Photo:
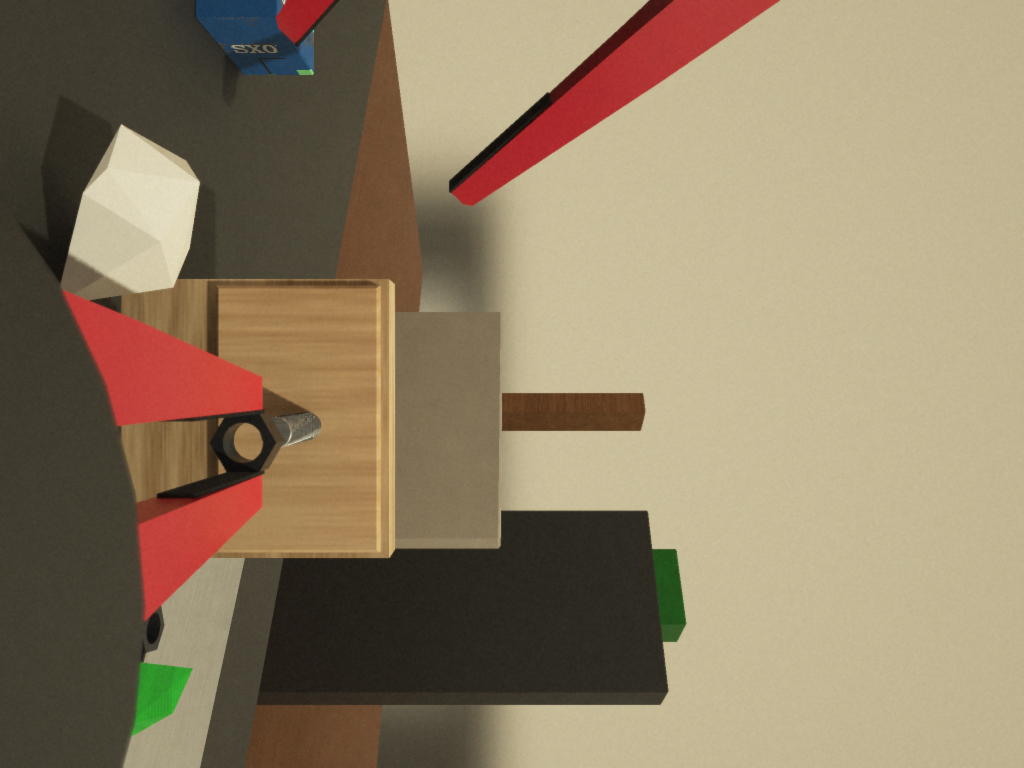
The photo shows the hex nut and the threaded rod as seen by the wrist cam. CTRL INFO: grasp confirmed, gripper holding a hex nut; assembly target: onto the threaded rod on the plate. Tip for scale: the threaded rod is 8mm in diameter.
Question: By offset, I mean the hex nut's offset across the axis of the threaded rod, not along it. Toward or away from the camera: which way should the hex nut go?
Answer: Toward the camera

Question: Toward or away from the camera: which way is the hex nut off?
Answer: Away from the camera

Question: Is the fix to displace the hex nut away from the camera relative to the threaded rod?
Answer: No

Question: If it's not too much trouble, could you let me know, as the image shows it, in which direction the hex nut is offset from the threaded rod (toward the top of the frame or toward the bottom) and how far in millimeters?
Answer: Toward the bottom of the frame, 0.8 mm

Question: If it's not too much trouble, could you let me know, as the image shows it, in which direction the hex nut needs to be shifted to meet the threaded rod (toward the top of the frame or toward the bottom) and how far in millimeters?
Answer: Toward the top of the frame, 0.8 mm

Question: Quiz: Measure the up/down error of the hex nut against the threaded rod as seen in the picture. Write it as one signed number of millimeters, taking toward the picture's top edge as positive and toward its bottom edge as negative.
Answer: -0.8 mm
